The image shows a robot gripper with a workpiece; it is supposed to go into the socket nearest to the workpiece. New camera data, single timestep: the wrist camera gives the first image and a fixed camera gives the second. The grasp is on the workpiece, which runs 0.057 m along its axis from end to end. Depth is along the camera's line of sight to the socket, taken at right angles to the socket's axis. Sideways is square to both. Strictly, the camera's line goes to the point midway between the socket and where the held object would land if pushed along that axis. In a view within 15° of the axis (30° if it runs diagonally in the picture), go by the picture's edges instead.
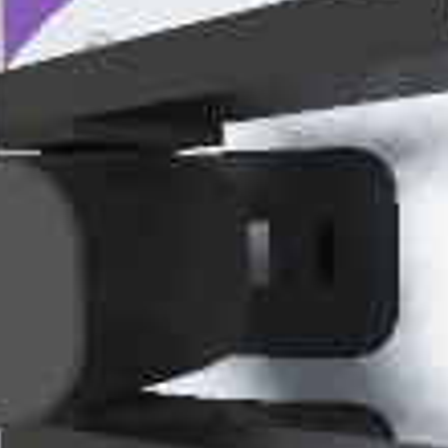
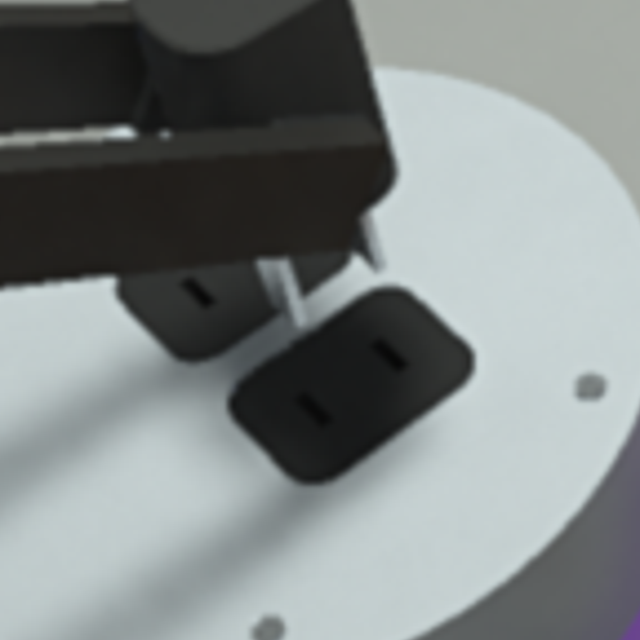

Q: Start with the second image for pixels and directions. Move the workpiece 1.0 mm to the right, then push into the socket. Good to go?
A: No. That move goes the wrong way. Swing the workpiece's rear end 4° nearer to the camera, pivoting on its leading end. Move the workpiece 1.0 mm to the left. Then guide it straight in.

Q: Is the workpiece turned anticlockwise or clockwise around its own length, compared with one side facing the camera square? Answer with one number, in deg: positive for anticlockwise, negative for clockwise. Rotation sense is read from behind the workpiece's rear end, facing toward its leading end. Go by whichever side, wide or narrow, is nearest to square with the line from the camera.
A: 21
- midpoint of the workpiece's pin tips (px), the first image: [208, 252]
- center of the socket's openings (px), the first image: [275, 253]
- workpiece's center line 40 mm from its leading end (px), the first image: [41, 278]
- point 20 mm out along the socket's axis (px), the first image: [219, 252]
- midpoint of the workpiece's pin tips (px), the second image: [330, 287]
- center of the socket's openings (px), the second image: [352, 382]
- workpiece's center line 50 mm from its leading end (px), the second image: [246, 17]
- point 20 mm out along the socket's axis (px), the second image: [324, 293]
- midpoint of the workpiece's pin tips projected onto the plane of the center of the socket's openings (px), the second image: [358, 377]
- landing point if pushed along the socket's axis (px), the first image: [266, 253]

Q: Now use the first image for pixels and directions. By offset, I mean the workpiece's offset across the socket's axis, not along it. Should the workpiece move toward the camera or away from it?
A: toward

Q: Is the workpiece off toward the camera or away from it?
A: away
